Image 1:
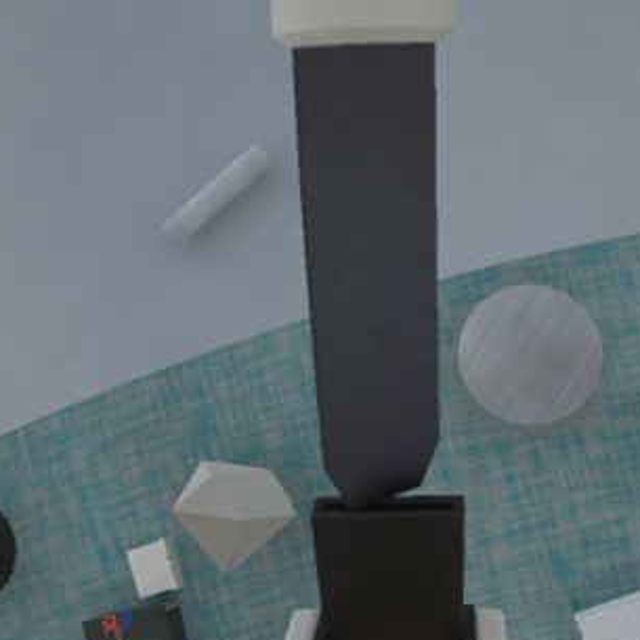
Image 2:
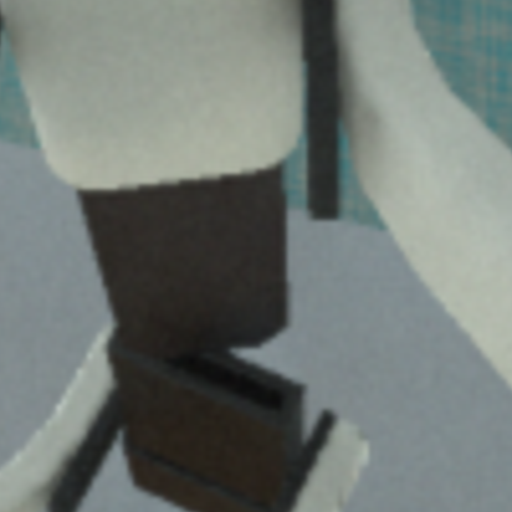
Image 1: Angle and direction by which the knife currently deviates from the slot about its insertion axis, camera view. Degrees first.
33.0° counterclockwise
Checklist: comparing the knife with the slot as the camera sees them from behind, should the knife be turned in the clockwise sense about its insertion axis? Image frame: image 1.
Yes
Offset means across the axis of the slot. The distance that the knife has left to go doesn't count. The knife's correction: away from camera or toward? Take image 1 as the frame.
Toward the camera.
